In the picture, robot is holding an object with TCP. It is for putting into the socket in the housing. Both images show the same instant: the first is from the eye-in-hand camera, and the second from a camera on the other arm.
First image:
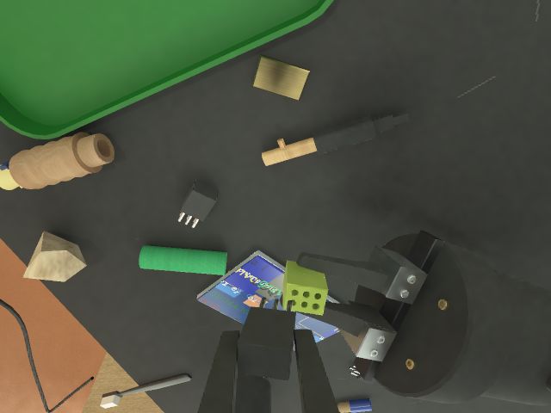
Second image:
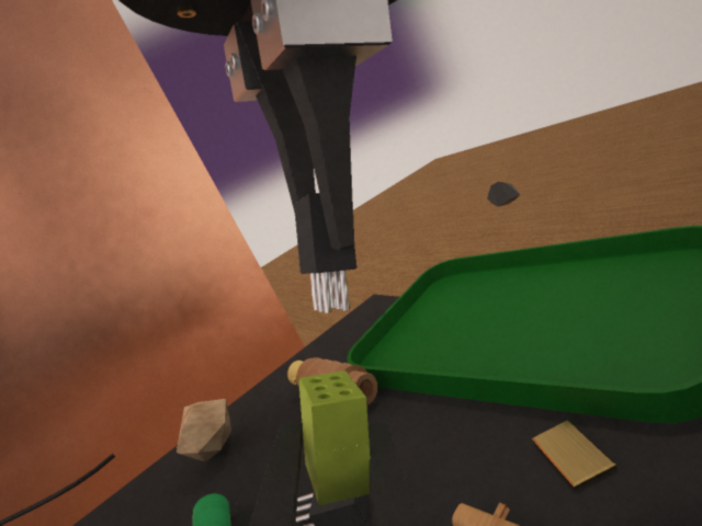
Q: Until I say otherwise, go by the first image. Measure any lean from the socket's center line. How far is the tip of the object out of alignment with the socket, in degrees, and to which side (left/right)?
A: 6.5 degrees, right
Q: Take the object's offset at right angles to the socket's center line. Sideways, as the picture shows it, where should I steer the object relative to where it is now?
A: Further right
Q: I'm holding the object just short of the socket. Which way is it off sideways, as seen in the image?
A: Left.
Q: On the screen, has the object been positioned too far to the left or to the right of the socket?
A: It has been positioned too far to the left.
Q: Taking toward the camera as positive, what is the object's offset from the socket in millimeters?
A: 7.0 mm
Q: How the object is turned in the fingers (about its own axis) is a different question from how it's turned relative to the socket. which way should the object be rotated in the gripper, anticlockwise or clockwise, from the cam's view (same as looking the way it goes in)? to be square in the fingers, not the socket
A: anticlockwise
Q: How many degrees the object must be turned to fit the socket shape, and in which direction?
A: 5.9° clockwise
